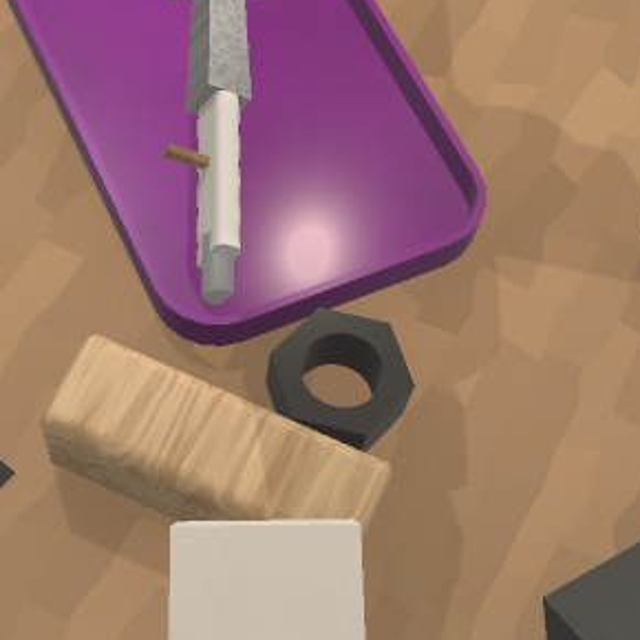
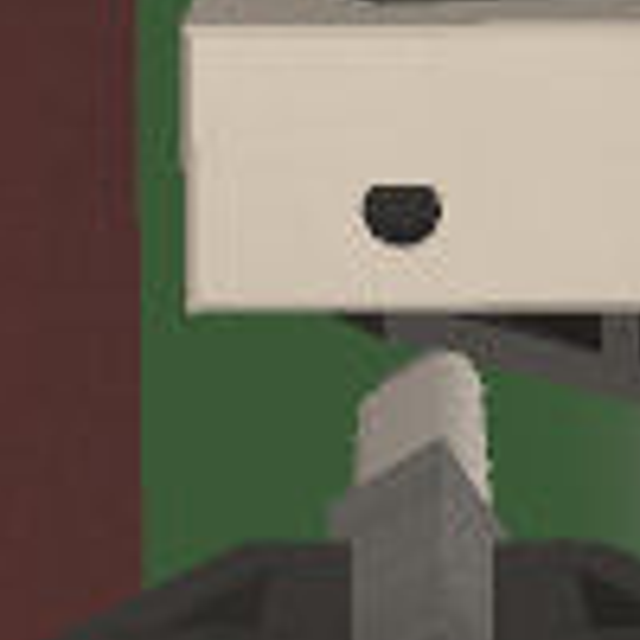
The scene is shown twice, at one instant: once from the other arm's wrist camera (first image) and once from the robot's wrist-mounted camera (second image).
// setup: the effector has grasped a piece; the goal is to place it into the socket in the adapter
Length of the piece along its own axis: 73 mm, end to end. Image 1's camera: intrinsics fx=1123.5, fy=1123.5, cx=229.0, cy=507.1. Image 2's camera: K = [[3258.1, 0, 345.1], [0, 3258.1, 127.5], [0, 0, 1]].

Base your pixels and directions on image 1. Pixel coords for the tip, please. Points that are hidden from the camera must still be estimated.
(218, 297)
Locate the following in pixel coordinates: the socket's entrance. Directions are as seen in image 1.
(243, 562)
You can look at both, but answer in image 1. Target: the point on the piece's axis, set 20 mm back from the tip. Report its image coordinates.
(218, 168)
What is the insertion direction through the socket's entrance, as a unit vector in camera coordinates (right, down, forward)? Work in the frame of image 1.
[0.01, 0.96, -0.28]
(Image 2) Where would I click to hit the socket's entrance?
(401, 209)
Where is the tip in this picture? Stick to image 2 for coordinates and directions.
(419, 378)
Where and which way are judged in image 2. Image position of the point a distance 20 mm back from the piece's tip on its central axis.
(420, 469)
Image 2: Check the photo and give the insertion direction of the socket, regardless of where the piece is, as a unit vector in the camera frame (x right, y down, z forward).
[0.02, -0.17, 0.98]
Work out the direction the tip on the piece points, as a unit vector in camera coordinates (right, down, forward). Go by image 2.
[0.02, -0.17, 0.98]
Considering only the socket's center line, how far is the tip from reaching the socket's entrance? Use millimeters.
37 mm
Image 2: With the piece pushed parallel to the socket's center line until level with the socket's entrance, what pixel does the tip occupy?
(417, 250)
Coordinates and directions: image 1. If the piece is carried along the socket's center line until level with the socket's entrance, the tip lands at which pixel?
(219, 561)
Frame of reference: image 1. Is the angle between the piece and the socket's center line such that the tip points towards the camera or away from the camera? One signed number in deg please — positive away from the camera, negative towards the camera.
0
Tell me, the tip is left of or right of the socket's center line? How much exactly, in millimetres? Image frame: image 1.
3 mm left
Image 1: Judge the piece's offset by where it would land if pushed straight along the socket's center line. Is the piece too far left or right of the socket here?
left
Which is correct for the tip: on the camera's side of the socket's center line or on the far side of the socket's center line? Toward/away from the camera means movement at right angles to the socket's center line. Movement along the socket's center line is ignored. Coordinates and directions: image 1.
Camera's side
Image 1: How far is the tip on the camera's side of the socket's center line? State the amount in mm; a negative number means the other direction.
+1
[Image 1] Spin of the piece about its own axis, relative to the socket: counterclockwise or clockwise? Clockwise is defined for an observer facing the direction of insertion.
Counterclockwise
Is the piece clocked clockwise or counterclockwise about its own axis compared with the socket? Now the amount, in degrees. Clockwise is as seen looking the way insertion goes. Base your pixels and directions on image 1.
32° counterclockwise
